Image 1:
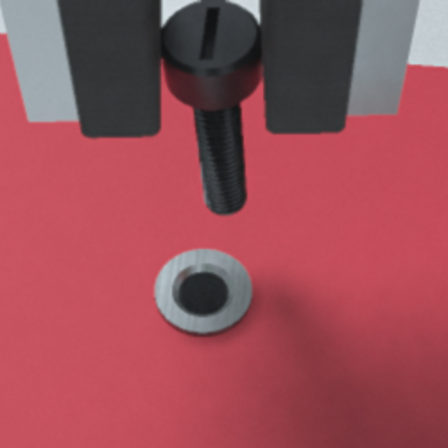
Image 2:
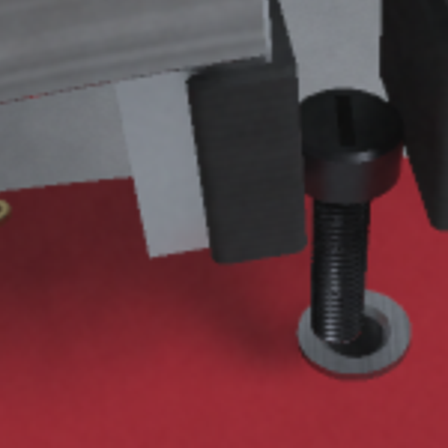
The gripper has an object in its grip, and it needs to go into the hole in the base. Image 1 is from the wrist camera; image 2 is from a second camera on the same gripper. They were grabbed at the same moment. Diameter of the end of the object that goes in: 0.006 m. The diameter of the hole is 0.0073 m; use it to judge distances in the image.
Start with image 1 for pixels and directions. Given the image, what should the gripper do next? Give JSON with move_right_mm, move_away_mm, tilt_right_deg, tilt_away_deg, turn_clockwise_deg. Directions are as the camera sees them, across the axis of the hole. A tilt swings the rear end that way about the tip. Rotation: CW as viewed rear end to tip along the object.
{"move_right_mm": -3.4, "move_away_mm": -7.8, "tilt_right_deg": 3, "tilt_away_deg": 0, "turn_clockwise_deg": 0}
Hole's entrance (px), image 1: (203, 289)
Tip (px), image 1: (225, 199)
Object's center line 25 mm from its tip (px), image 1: (212, 63)
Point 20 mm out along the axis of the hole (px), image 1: (199, 203)
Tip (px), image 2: (336, 325)
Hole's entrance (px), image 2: (354, 330)
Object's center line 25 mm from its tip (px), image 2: (343, 155)
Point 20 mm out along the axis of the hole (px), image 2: (351, 212)
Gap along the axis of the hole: 10 mm
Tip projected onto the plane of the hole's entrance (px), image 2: (339, 383)
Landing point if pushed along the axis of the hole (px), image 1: (226, 243)
